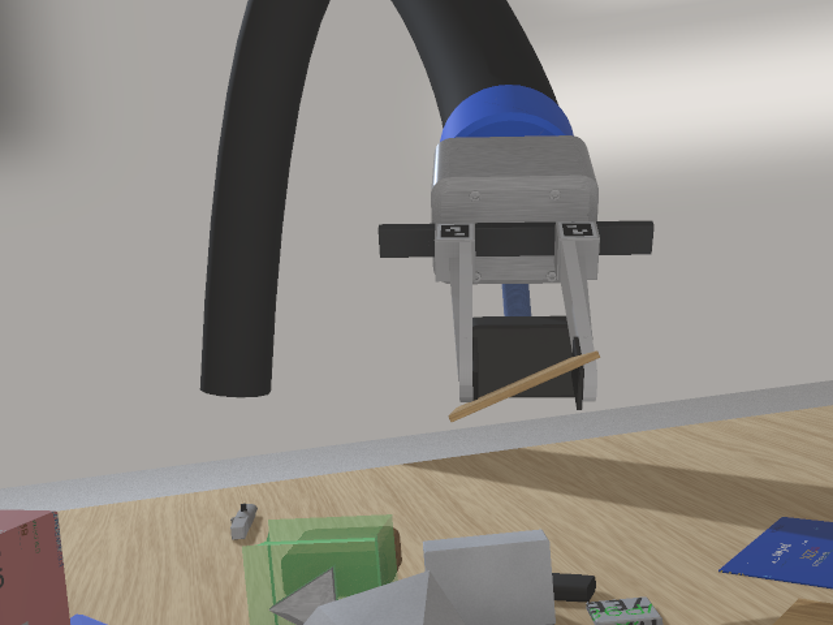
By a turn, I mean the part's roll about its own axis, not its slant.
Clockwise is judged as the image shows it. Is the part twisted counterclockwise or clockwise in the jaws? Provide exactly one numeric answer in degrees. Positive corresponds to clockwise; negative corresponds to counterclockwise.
-23
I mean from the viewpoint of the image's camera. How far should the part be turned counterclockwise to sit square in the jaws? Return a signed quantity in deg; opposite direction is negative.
-23
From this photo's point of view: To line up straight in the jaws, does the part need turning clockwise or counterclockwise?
Clockwise
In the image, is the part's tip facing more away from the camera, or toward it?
Toward
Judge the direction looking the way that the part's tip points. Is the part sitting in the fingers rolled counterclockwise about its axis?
No
